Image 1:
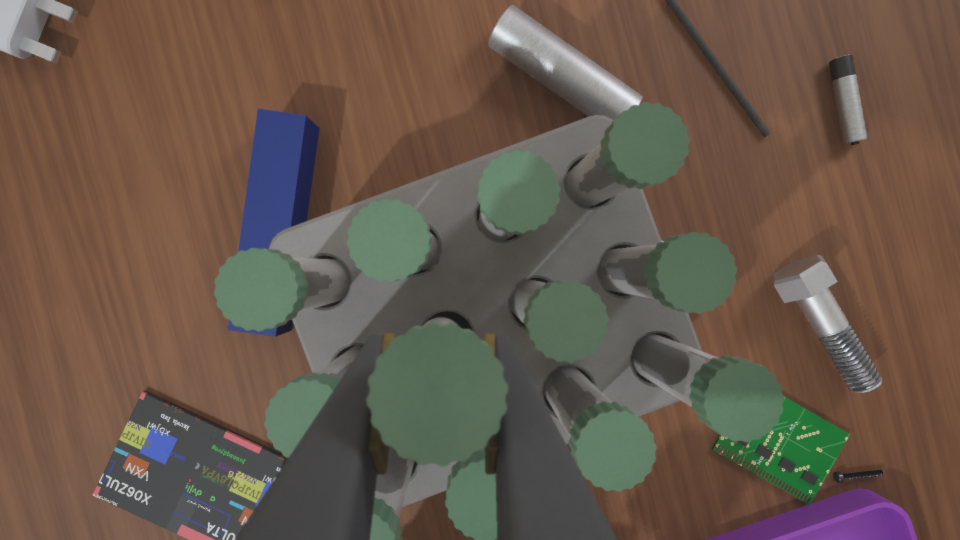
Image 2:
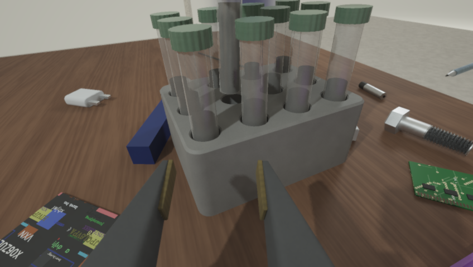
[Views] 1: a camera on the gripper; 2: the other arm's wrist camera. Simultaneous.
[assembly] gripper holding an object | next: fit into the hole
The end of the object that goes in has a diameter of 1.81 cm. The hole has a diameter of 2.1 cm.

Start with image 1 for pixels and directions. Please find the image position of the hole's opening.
(447, 337)
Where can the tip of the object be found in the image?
(440, 340)
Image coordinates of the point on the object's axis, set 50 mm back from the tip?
(440, 353)
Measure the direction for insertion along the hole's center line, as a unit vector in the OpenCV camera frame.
[-0.02, -0.01, 1.00]
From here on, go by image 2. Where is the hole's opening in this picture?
(233, 98)
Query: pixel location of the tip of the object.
(230, 91)
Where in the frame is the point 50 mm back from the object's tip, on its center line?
(229, 27)
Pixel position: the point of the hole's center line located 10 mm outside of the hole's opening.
(232, 87)
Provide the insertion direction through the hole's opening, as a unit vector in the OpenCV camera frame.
[0.05, 0.82, 0.57]
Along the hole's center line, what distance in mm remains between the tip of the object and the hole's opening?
6.5 mm
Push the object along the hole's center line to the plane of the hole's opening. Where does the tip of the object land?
(230, 98)
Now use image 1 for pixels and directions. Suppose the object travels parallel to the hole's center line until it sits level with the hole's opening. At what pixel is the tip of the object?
(441, 338)
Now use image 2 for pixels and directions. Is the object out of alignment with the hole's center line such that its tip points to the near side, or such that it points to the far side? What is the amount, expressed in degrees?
Near side, 4°
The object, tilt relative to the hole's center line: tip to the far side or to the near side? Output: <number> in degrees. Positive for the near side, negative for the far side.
4
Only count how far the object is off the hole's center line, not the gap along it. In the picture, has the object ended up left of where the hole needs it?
Yes
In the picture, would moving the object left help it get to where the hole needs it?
No
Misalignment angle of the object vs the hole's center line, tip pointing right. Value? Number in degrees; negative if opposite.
-3
